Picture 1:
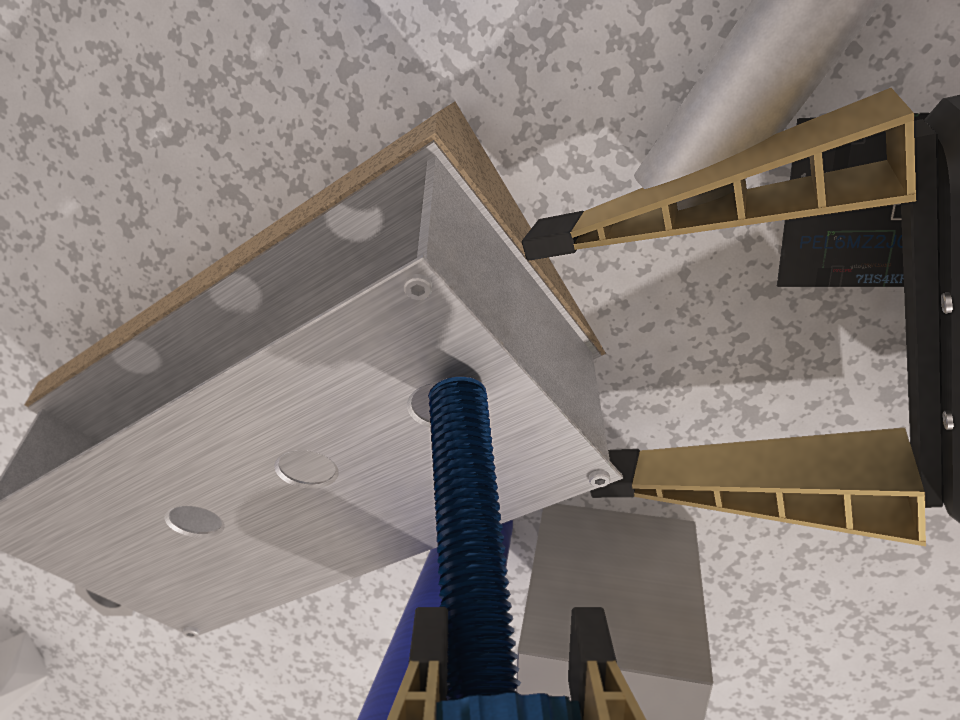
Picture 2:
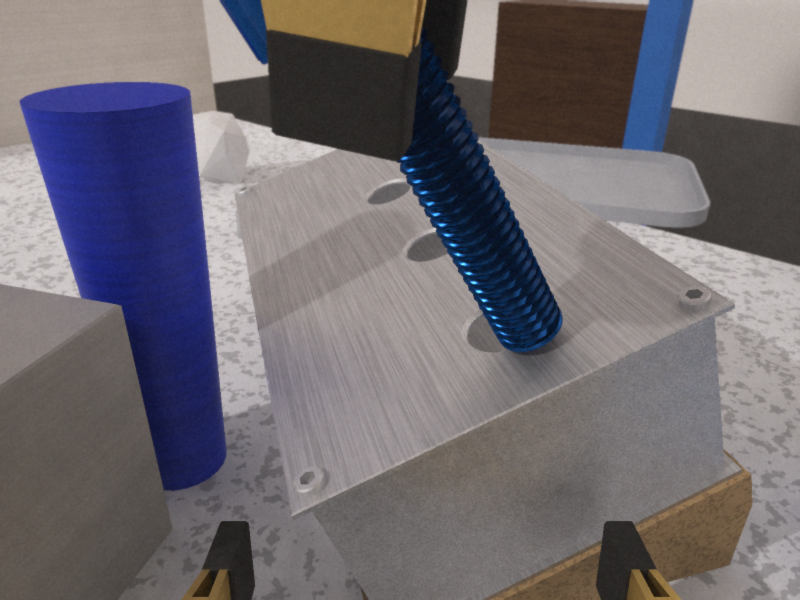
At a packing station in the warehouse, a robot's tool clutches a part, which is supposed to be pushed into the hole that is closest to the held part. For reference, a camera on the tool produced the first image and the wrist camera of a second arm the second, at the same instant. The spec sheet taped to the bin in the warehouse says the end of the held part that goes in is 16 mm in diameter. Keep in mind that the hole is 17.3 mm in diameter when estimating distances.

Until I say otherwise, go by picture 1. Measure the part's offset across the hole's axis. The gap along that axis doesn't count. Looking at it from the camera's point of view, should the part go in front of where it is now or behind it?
behind

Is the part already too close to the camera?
Yes

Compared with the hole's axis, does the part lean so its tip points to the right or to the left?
Left

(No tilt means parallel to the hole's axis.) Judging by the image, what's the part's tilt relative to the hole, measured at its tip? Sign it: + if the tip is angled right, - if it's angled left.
-6°

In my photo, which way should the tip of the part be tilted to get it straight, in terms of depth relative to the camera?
Away from the camera

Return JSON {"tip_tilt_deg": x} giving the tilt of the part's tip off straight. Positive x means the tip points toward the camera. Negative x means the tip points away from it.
{"tip_tilt_deg": 8}

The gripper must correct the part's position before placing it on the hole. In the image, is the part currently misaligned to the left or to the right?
To the right

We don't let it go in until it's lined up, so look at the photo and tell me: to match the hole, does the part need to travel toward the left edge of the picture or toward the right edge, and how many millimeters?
Toward the left edge, 4 mm
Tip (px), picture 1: (457, 392)
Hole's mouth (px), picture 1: (442, 406)
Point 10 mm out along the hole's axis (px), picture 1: (440, 434)
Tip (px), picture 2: (530, 328)
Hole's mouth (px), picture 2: (500, 325)
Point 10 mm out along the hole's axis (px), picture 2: (490, 293)
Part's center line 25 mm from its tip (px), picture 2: (487, 246)
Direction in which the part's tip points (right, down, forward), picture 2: [0.47, 0.71, 0.53]
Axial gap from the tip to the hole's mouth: 2 mm
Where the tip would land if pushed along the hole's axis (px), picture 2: (532, 336)
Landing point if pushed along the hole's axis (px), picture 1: (457, 385)

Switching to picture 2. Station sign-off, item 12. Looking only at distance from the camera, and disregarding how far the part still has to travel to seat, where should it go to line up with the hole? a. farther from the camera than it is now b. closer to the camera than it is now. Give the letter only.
a
